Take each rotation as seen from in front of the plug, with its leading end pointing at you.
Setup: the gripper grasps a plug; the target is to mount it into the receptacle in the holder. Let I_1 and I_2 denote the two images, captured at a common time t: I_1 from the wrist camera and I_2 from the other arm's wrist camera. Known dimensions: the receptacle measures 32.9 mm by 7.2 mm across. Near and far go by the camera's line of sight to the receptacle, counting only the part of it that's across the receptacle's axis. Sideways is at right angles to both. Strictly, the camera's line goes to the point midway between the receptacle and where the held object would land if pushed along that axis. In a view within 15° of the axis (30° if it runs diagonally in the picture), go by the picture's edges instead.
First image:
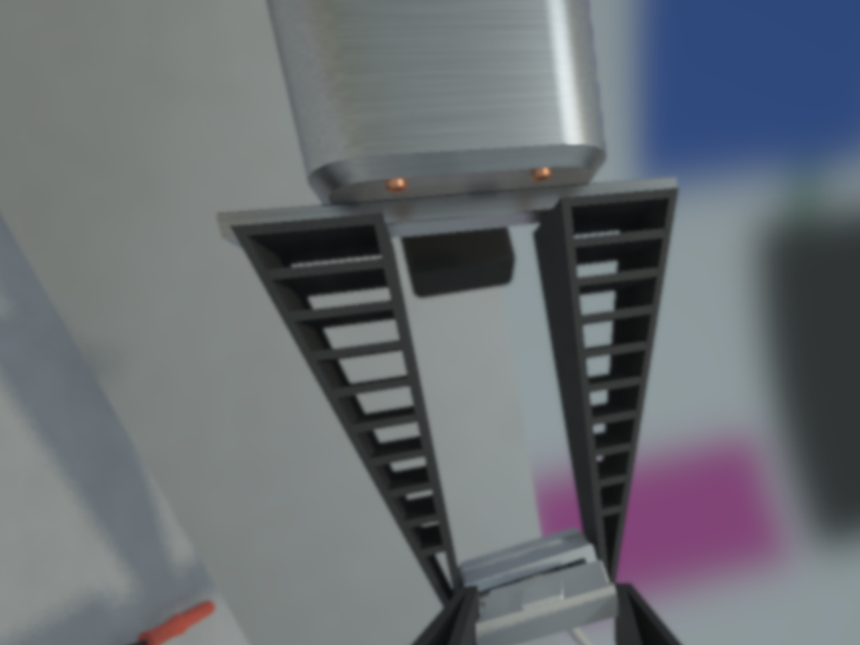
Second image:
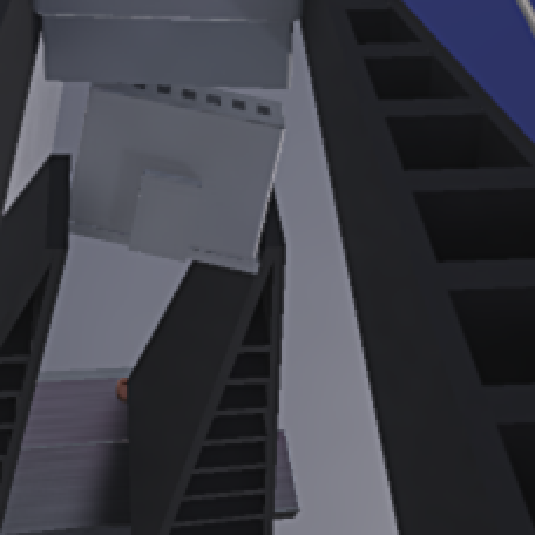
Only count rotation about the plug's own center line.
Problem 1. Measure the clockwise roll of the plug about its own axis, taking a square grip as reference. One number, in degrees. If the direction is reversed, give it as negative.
15

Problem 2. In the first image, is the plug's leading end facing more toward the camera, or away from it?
away
